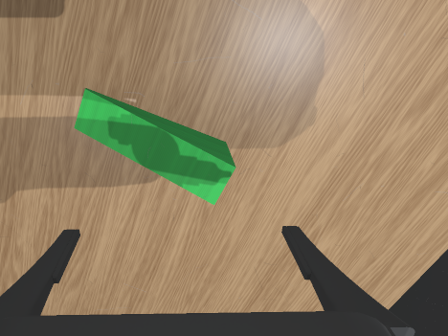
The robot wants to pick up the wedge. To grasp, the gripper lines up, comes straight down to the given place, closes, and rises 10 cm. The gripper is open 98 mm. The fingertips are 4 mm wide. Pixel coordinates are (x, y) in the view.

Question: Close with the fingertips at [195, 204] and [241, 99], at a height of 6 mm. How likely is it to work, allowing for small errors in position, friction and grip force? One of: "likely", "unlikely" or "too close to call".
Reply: likely
